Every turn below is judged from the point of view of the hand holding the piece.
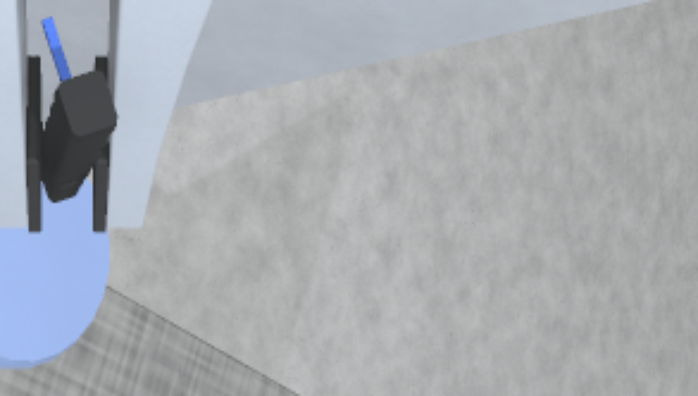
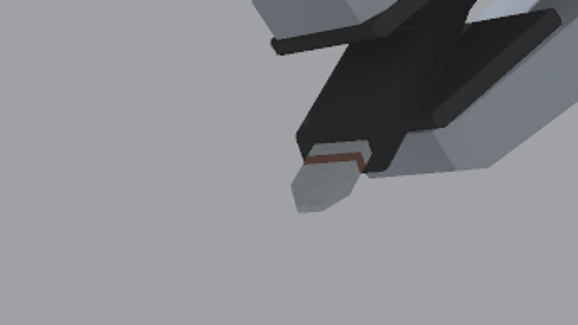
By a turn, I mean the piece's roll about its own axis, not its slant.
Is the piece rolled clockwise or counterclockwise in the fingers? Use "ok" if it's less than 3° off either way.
Counterclockwise
